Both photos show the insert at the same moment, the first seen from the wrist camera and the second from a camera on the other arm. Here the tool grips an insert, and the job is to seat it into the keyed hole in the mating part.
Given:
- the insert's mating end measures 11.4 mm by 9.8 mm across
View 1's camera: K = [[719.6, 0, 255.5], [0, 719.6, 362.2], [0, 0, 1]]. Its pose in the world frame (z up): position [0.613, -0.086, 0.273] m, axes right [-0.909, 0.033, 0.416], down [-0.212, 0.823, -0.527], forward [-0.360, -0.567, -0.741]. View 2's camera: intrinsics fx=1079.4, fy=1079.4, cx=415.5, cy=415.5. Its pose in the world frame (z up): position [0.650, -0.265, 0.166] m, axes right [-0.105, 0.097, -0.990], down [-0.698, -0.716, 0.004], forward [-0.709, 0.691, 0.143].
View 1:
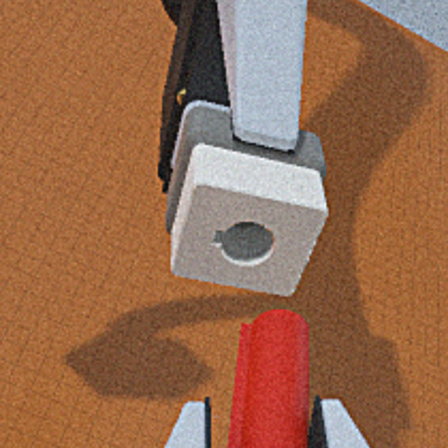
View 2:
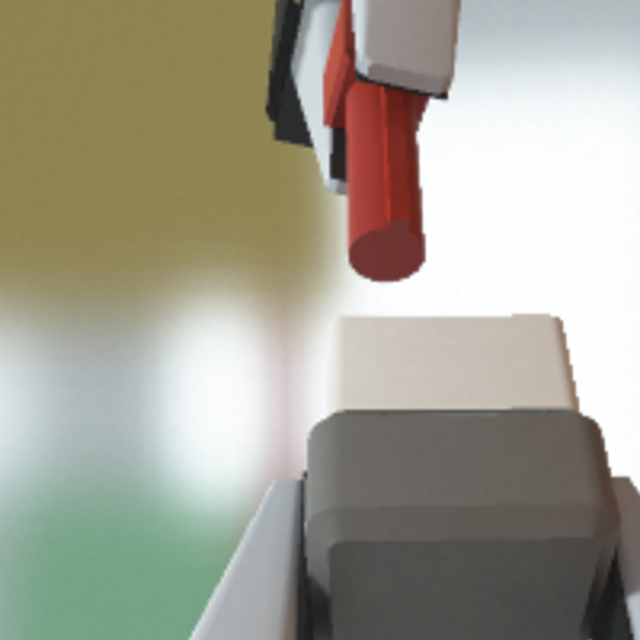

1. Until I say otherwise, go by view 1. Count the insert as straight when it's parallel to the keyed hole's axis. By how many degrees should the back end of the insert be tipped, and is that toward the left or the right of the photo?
7°, toward the right.
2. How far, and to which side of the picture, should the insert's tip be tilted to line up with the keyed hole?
7° to the left
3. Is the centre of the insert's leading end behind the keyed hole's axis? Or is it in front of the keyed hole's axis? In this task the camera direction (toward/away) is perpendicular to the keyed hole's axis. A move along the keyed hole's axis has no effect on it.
in front
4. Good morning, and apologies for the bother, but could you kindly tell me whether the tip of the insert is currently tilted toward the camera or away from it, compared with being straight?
Away
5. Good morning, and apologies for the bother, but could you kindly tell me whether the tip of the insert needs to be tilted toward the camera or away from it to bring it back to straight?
Toward
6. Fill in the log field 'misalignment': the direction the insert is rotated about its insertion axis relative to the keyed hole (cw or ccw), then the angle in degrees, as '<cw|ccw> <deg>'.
ccw 14
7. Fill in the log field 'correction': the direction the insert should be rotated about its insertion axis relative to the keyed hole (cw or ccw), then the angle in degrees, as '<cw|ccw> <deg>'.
cw 14
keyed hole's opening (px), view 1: (247, 244)
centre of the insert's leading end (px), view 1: (280, 331)
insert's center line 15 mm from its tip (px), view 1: (276, 399)
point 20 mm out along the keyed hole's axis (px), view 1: (252, 315)
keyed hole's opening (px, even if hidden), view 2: (440, 405)
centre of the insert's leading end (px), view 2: (387, 256)
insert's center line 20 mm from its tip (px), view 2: (382, 149)
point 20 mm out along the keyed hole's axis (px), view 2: (431, 282)
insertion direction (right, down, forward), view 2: [0.04, 0.73, -0.68]
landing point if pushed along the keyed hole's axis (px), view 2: (393, 423)
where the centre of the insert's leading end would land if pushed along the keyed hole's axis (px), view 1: (268, 226)
